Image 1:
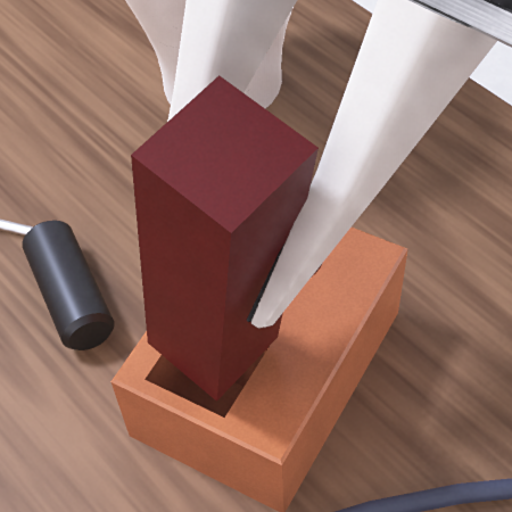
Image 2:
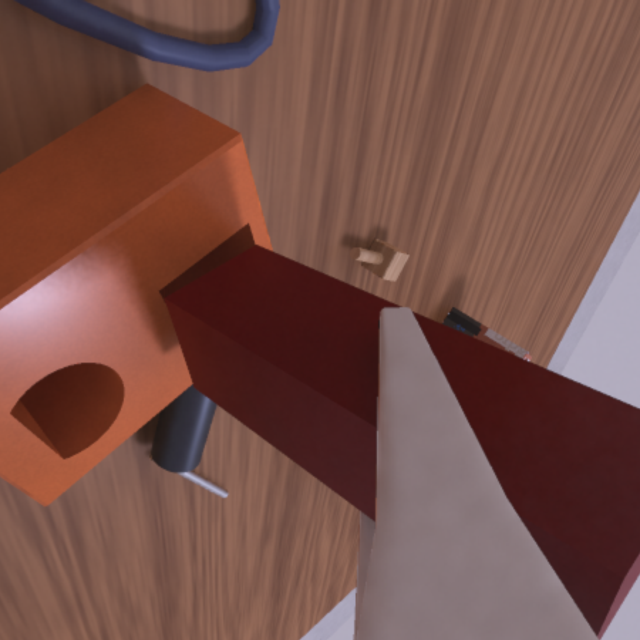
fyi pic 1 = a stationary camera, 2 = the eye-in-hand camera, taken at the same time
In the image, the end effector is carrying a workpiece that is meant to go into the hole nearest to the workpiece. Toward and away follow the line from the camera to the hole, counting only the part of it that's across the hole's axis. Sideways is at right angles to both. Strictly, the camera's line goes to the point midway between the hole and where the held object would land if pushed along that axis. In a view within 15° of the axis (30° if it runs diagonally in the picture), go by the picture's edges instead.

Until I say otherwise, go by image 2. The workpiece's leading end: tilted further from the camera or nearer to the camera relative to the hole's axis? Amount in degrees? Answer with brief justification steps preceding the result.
If it were straight, the workpiece would be seen about 52° from end-on
It's seen about 45° from end-on
Its back end leans 52 - 45 = 7° nearer to the camera, so its leading end points further from the camera
Final answer: further, 7°

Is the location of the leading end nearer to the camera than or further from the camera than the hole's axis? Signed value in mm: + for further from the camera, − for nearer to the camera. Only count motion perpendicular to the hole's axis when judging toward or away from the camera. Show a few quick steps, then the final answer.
Image 2: leading end at [224, 317], hole at [220, 293]
Image 1: leading end at [212, 340], hole at [207, 362]
Let g be the gap along the axis, d the offset away from image 2's camera, and s the offset downward in image 2
s ≈ 3.9 mm
In image 2 it looks 4.2 mm out along the axis: 0.77 g + 0.64 d - 0.01 s = 4.2
In image 1 it looks 2.6 mm across the axis (right is positive): -0.94 d + 0.33 s = 2.6
Solving: g = 6.7 mm, d = -1.4 mm
Final answer: -1.4

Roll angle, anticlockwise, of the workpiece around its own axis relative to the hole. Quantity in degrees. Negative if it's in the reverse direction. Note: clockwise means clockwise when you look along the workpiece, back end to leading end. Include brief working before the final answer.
Across its leading end, its midline runs from [179, 345] to [265, 290]
Matched to the hole, that would run from [183, 354] to [263, 282]
So it's rolled about 12° clockwise
Final answer: -12

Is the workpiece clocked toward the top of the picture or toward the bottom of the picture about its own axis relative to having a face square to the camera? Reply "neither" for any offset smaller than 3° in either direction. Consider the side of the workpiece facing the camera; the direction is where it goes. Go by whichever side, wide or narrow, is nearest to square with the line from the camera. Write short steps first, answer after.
Across its leading end, its midline runs from [179, 345] to [265, 290]
Square to the camera, that would run from [196, 365] to [252, 269]
So it's rolled about 36° toward the top of the picture
Final answer: up
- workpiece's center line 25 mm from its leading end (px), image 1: [215, 302]
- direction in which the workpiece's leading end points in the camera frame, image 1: [-0.01, 0.39, 0.92]
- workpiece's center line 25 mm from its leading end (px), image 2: [296, 358]
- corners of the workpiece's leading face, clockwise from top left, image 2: [164, 298], [256, 244], [273, 332], [193, 387]
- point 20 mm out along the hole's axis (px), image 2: [273, 335]
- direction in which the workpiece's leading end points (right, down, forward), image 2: [-0.69, -0.39, 0.61]
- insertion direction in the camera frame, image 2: [-0.67, -0.53, 0.52]
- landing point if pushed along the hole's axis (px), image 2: [208, 303]
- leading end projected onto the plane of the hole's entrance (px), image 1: [214, 352]
